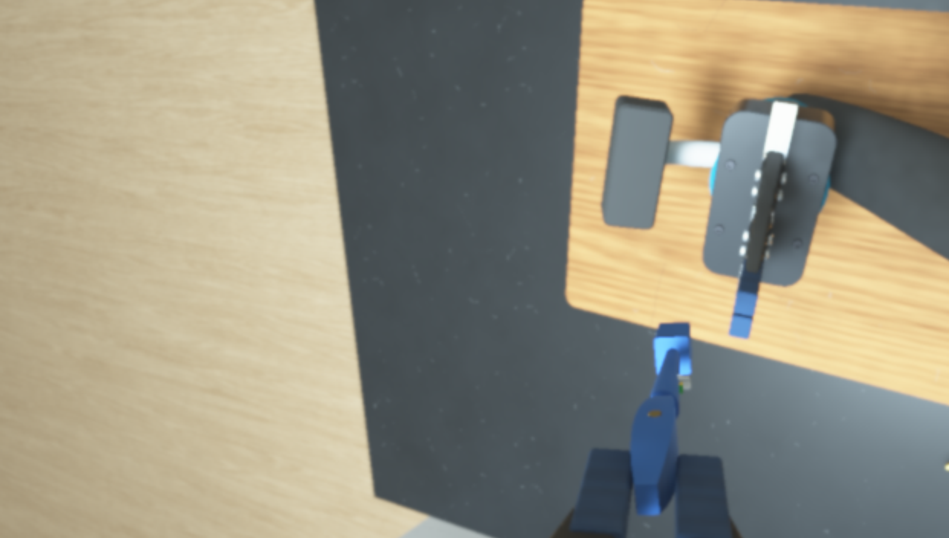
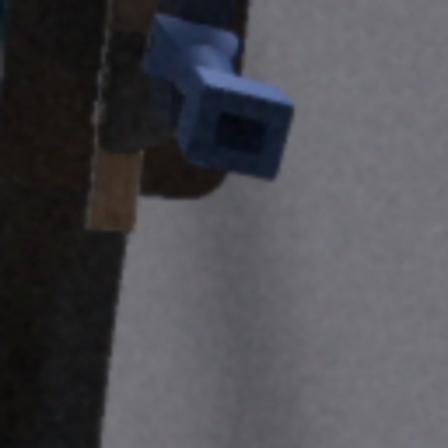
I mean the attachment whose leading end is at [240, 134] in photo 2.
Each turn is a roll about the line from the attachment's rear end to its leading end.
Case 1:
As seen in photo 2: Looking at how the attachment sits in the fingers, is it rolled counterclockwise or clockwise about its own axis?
clockwise

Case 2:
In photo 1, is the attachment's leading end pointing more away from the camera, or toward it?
away

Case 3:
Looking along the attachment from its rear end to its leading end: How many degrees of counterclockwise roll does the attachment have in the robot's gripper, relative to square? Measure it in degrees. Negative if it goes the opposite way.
7.9

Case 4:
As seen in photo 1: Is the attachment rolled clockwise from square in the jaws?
no

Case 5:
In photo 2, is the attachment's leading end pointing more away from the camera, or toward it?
toward

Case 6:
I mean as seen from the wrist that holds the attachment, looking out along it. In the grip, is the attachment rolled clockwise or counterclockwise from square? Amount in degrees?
counterclockwise, 7.9°
